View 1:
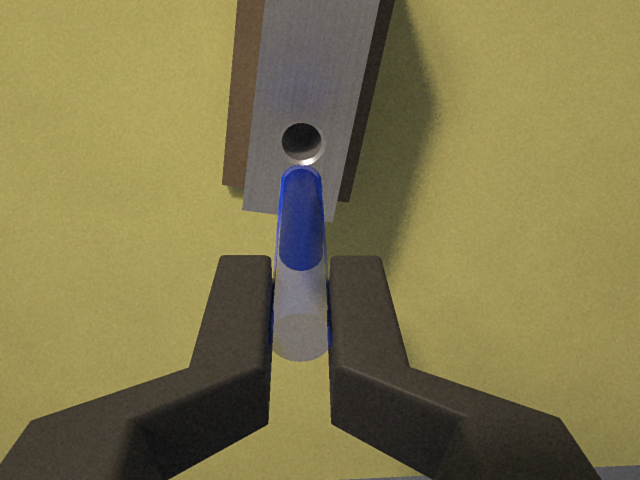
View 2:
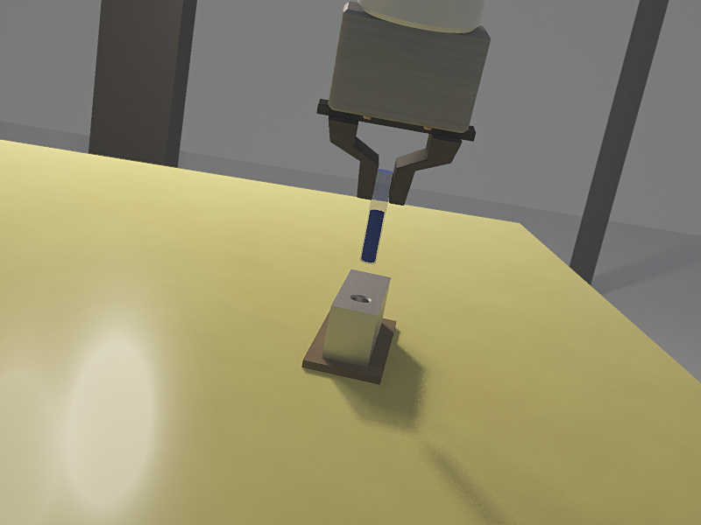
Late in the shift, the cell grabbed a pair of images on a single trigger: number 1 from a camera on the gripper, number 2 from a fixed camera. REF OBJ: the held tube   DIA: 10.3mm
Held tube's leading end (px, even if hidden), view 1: [301, 181]
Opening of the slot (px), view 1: [301, 143]
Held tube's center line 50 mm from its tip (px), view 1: [300, 311]
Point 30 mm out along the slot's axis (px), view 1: [301, 191]
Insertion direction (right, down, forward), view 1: [-0.03, -0.53, 0.85]
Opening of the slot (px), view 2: [360, 298]
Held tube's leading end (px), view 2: [367, 261]
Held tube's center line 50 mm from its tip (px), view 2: [382, 181]
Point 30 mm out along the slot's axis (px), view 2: [369, 252]
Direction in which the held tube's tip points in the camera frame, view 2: [-0.17, 0.95, 0.27]
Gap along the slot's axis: 24.1 mm
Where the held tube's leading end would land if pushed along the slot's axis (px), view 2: [360, 298]
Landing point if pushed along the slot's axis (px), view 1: [301, 144]
